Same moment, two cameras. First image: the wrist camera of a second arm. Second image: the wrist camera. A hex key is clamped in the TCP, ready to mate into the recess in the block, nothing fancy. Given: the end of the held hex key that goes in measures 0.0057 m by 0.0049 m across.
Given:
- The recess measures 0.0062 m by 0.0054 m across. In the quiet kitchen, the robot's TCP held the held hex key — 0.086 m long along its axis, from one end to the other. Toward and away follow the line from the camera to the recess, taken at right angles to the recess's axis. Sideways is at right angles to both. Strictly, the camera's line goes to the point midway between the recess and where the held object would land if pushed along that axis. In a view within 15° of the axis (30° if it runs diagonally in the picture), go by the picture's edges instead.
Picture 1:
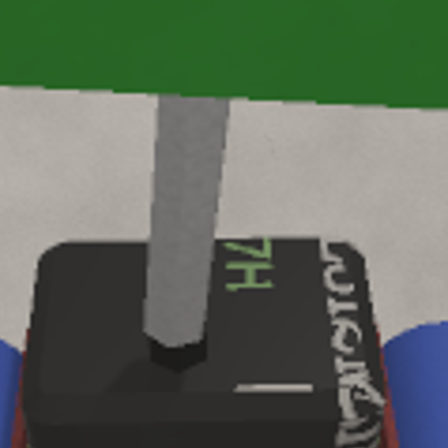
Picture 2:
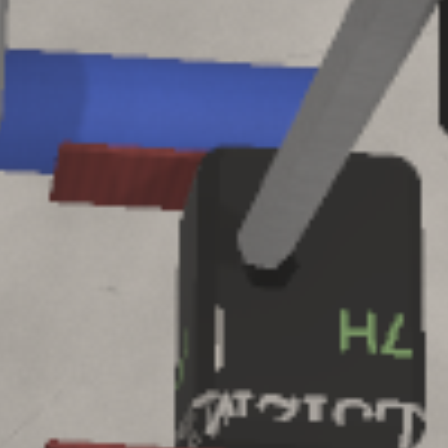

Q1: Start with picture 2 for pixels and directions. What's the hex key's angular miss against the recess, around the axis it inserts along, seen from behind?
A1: 10 degrees clockwise

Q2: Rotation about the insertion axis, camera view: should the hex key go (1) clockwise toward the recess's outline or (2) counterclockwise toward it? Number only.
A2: 2

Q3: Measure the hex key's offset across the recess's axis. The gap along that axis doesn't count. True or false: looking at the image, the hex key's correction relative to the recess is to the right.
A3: True

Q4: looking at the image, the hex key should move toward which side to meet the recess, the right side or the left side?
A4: the right side

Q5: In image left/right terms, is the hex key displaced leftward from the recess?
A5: Yes

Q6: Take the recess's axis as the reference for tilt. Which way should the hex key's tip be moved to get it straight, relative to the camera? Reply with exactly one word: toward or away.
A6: toward
